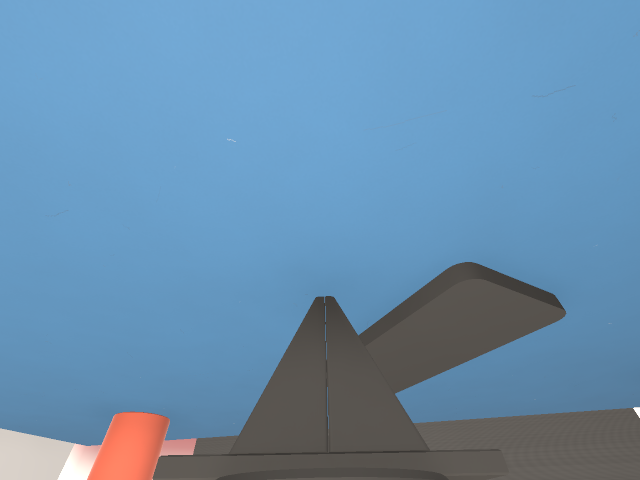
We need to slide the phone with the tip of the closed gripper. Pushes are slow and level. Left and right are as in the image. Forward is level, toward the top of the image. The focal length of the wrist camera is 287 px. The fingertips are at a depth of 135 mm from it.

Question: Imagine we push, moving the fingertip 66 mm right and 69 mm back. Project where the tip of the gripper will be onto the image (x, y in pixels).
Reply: (425, 356)

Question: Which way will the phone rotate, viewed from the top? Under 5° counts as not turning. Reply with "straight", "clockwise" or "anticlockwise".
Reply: straight
